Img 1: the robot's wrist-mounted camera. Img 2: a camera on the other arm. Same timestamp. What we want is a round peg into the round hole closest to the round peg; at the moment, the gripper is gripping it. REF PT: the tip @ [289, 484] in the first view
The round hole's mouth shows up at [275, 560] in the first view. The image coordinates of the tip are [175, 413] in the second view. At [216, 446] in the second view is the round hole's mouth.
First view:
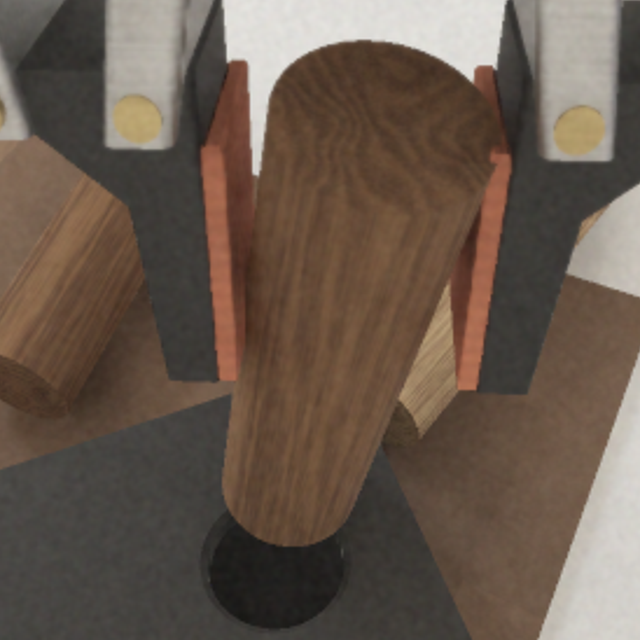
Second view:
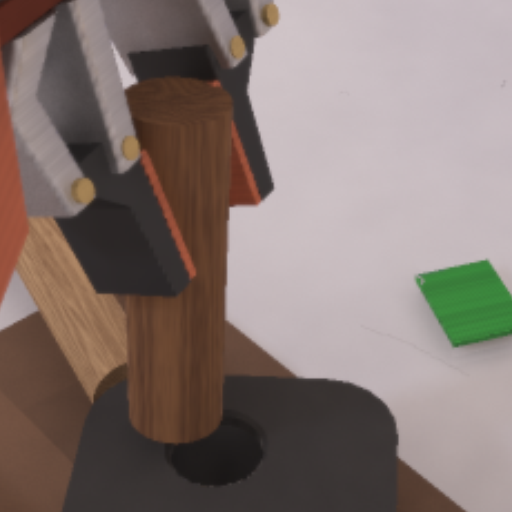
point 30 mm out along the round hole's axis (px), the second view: [208, 359]

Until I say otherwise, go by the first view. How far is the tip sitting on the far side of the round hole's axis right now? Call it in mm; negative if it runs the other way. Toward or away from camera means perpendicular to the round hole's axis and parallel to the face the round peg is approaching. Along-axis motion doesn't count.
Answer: 11.8

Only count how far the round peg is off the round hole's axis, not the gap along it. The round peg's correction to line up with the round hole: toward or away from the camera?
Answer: Toward
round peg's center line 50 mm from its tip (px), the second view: [175, 236]
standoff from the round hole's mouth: 4.3 mm
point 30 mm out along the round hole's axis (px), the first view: [263, 481]

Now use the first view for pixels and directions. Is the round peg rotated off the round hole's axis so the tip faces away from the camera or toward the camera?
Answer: away

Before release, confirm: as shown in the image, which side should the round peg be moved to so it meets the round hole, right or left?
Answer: Left

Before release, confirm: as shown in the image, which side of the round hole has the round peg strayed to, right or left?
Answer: Right
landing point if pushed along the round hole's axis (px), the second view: [177, 425]
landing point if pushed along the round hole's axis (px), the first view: [290, 495]

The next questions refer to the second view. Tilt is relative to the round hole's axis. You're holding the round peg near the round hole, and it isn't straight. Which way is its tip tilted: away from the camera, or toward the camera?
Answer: toward

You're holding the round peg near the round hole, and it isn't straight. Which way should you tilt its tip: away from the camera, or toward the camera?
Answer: away
